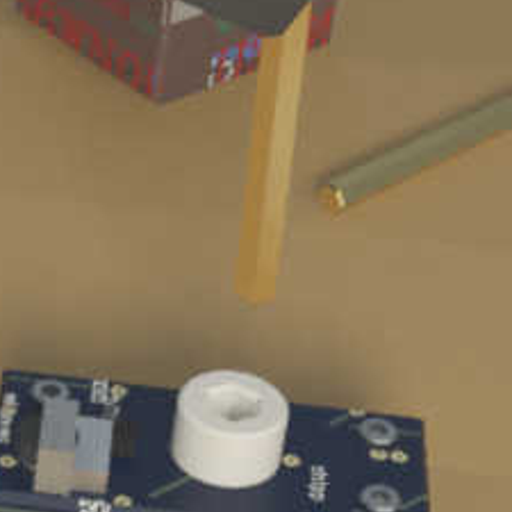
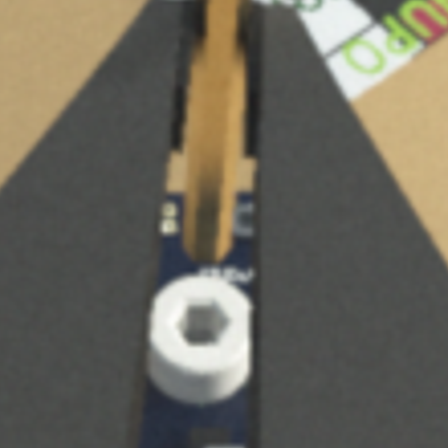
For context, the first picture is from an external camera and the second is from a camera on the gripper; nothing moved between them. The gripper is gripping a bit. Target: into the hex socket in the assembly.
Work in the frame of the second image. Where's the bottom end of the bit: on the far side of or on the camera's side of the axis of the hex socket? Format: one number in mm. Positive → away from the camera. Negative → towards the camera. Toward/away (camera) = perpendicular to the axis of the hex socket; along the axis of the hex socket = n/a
0.2
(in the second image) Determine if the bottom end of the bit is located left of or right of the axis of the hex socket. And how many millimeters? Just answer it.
0.3 mm right
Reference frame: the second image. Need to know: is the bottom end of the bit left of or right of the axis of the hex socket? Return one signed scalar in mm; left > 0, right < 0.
-0.3
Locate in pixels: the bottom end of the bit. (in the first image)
(254, 292)
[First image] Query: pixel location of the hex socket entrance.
(233, 402)
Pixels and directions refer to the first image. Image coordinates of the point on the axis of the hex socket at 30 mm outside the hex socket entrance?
(274, 156)
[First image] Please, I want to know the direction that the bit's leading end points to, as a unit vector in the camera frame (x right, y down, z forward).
[-0.05, 0.80, 0.60]
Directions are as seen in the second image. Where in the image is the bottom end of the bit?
(206, 246)
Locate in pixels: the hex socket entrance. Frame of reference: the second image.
(199, 322)
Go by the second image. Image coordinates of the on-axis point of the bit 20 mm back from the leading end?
(214, 134)
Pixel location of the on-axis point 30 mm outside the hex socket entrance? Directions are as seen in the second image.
(207, 155)
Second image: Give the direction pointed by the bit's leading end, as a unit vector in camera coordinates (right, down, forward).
[-0.05, 0.67, 0.74]
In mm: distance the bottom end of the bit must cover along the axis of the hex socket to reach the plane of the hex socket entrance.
14.1 mm
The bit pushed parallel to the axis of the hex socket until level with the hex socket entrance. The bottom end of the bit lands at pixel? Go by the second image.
(202, 320)
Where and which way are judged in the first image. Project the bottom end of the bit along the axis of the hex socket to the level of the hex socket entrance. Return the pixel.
(235, 404)
